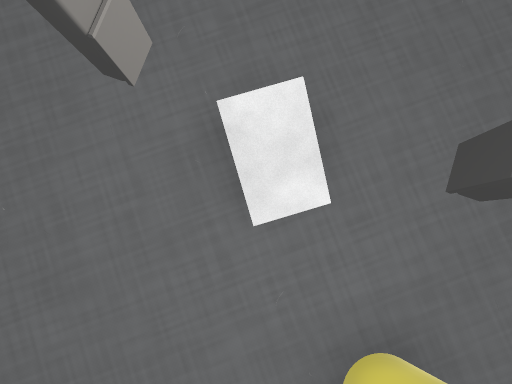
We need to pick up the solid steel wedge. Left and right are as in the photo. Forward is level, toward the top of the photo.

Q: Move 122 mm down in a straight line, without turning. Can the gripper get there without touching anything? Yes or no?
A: Yes
